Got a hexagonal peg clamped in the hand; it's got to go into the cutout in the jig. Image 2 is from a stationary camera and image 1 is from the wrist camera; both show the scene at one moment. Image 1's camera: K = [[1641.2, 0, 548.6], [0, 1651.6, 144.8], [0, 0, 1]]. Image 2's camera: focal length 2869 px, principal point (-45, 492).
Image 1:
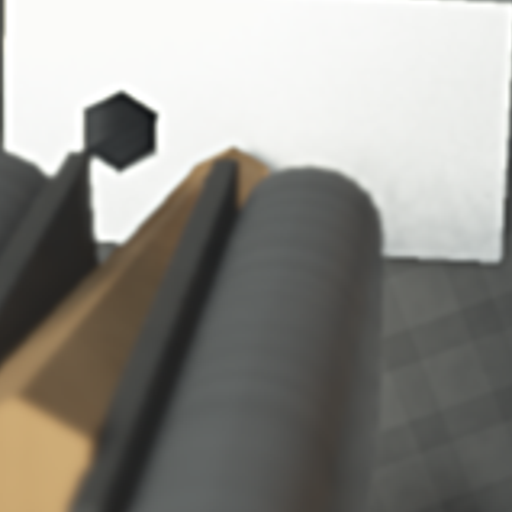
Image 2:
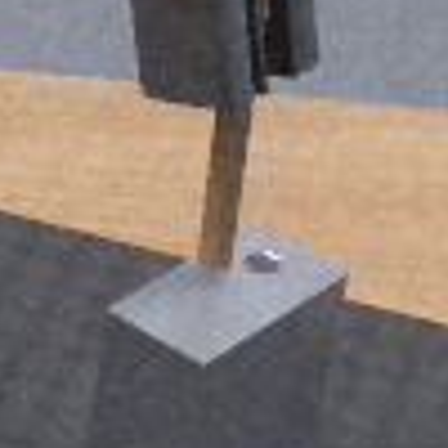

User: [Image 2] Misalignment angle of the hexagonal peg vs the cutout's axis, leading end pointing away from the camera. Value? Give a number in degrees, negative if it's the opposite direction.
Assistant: 2
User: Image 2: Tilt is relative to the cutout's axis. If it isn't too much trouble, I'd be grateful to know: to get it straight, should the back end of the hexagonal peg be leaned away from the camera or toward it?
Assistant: Away
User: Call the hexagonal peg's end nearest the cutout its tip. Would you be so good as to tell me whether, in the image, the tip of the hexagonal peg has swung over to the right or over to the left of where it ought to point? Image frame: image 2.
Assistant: It has swung 2° over to the right.
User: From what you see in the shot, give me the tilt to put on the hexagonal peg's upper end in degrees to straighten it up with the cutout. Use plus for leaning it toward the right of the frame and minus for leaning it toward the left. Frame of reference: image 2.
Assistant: 2°
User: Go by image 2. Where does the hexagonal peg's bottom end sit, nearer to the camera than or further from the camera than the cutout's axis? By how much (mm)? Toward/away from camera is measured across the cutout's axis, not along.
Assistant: 7.0 mm nearer
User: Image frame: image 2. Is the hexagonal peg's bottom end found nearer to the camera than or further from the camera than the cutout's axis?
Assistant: Nearer
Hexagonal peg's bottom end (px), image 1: (231, 184)
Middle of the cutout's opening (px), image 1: (120, 131)
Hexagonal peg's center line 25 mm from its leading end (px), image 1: (187, 244)
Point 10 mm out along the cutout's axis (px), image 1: (91, 147)
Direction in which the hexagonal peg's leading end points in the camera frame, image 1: [-0.06, -0.15, 0.99]
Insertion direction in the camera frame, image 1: [-0.02, -0.14, 0.99]
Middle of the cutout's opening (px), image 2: (262, 262)
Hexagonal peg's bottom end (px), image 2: (214, 261)
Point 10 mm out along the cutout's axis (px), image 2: (269, 218)
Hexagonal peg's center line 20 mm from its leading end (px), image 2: (226, 173)
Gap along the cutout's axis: 3.2 mm
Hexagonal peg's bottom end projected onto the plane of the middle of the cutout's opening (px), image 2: (212, 274)
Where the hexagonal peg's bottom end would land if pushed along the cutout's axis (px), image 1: (237, 178)
